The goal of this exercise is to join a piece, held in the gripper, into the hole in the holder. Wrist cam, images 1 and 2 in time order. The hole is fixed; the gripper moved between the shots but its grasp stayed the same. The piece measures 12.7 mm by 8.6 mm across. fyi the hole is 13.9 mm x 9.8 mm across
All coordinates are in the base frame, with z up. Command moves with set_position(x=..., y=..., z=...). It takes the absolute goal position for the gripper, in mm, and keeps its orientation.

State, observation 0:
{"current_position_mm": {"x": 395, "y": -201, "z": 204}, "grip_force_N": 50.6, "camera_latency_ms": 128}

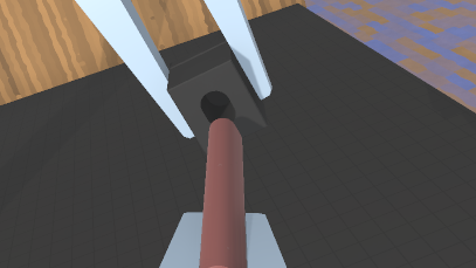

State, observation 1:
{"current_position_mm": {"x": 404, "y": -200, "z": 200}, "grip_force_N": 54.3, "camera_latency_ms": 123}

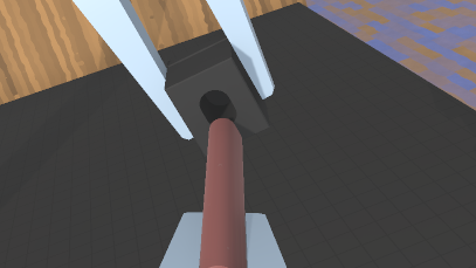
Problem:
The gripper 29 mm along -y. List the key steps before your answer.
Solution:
Now at {"x": 404, "y": -200, "z": 200}
Move by {"x": 0, "y": -29, "z": 0}
x: 404 + 0 = 404
y: -200 - 29 = -229
z: 200 + 0 = 200
=> set_position(x=404, y=-229, z=200)
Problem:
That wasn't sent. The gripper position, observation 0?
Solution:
{"x": 395, "y": -201, "z": 204}
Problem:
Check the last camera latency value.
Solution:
123 ms
